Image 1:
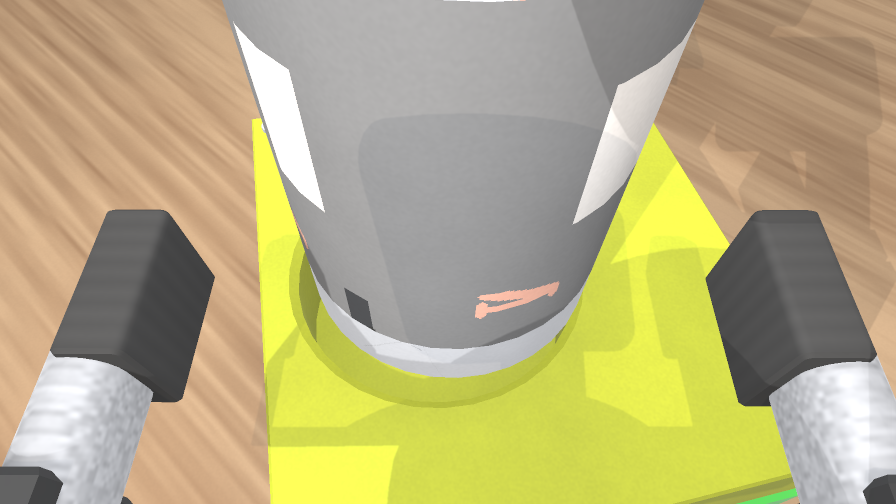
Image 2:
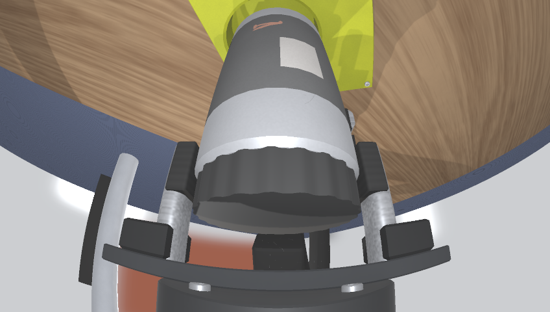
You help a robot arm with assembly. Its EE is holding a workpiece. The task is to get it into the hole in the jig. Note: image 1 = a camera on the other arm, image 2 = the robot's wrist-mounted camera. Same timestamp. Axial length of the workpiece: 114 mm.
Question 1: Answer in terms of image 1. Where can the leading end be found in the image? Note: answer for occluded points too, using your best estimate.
x=449, y=255

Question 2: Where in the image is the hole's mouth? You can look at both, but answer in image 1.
x=437, y=265

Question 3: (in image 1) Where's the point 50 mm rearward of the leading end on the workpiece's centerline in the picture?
x=456, y=78

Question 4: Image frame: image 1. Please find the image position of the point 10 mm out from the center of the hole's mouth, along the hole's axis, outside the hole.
x=437, y=241

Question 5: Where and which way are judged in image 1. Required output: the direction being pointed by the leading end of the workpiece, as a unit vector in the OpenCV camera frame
[-0.02, 0.57, 0.82]

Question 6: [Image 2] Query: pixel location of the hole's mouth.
x=272, y=39

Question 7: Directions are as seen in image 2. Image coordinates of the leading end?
x=276, y=47

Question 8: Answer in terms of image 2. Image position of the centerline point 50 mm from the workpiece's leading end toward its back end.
x=276, y=93

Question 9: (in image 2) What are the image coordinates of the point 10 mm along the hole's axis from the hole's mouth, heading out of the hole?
x=272, y=46

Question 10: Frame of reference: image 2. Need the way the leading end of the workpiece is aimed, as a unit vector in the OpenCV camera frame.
[0.01, -0.86, 0.52]

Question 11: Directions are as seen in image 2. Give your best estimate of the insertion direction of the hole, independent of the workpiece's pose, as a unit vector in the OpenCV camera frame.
[0.01, -0.86, 0.52]

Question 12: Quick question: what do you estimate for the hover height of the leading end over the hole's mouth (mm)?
7.7 mm

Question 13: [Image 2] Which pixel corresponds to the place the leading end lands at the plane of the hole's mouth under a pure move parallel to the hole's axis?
x=276, y=42

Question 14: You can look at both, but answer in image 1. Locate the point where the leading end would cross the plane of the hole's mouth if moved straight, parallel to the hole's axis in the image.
x=449, y=273

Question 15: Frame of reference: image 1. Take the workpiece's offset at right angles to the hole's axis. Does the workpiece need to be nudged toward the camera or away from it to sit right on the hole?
Away from it

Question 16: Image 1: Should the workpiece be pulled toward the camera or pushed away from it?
pushed

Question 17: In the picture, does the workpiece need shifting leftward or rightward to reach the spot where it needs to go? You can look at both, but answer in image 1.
It needs shifting leftward.
